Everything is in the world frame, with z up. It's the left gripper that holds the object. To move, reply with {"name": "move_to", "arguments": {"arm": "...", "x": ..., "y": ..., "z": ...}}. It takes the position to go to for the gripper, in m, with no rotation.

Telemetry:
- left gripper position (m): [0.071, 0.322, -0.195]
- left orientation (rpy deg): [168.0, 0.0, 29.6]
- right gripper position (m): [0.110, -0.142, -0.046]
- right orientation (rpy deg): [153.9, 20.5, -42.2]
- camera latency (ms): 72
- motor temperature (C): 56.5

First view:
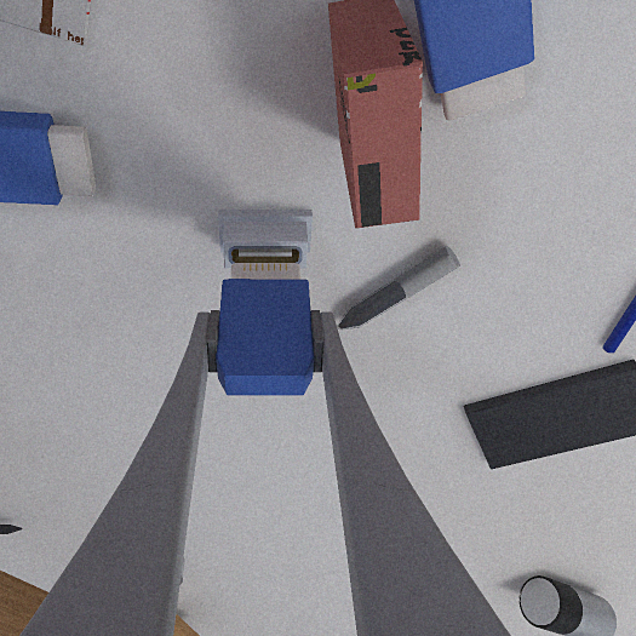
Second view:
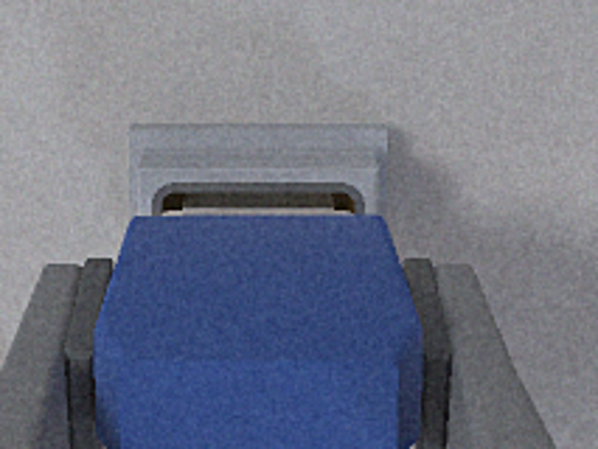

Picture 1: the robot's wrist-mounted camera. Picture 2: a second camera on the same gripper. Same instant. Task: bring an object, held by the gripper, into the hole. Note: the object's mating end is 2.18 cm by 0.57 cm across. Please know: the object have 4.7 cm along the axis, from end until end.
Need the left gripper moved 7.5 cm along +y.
{"name": "move_to", "arguments": {"arm": "left", "x": 0.071, "y": 0.397, "z": -0.195}}
